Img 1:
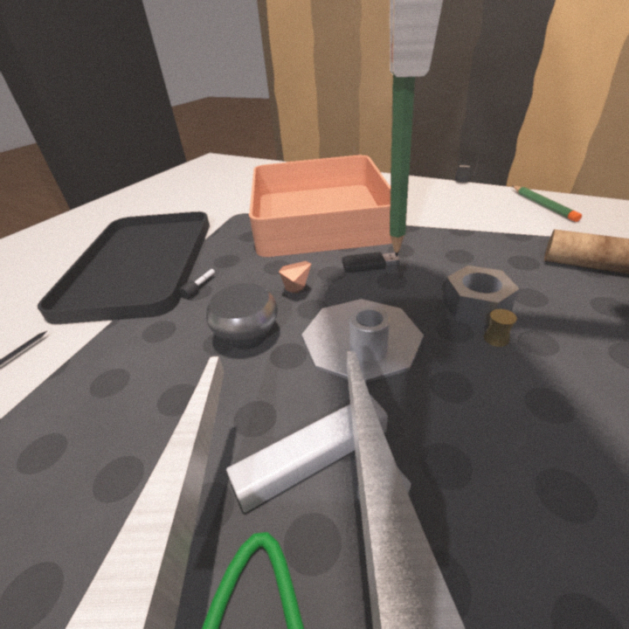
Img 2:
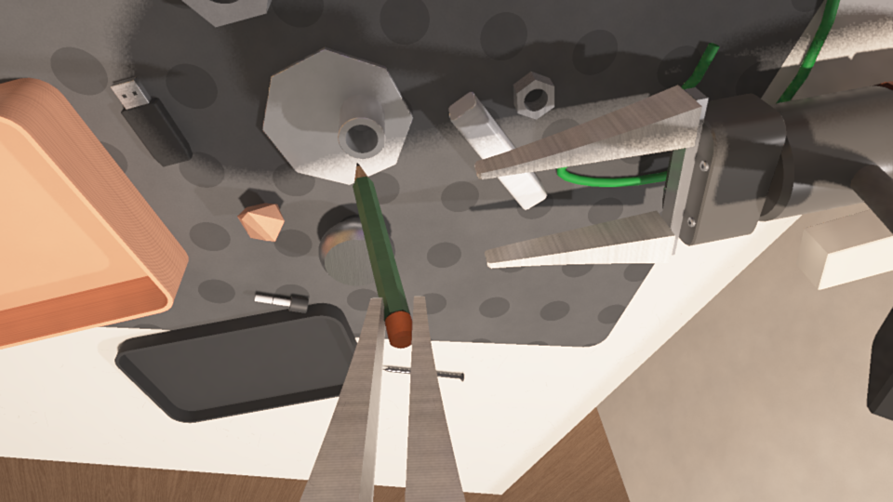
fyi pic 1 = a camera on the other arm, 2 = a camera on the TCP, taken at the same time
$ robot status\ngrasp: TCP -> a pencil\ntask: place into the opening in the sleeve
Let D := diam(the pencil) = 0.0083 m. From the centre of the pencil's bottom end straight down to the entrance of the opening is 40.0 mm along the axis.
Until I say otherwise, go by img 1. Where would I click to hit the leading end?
(396, 256)
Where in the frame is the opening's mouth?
(369, 318)
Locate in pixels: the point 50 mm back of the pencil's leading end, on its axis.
(400, 157)
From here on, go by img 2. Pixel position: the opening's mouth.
(361, 139)
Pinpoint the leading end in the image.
(357, 163)
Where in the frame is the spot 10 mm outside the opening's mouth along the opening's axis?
(361, 150)
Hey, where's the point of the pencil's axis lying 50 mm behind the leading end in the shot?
(379, 246)
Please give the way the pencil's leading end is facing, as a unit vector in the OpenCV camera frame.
[-0.26, -0.69, 0.68]
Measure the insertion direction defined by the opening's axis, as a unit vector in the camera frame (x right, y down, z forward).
[-0.11, -0.67, 0.73]
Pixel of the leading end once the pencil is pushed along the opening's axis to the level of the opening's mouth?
(358, 116)
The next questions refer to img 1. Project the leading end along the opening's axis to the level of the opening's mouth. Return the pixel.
(391, 318)
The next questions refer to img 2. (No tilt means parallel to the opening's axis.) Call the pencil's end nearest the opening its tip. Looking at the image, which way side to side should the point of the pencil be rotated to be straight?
Right
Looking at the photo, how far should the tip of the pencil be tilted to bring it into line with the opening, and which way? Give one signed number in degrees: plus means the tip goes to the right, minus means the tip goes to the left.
9°
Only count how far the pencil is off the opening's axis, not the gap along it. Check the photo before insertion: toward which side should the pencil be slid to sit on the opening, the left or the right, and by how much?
The right, 1.6 mm
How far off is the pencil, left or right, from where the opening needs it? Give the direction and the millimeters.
1.6 mm left
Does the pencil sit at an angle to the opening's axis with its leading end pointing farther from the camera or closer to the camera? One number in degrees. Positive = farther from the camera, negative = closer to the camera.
-1
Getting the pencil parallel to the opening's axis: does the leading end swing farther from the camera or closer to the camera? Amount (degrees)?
farther, 1°
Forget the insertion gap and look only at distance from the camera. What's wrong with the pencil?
Too close to the camera.
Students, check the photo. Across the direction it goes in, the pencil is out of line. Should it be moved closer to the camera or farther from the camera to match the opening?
Farther
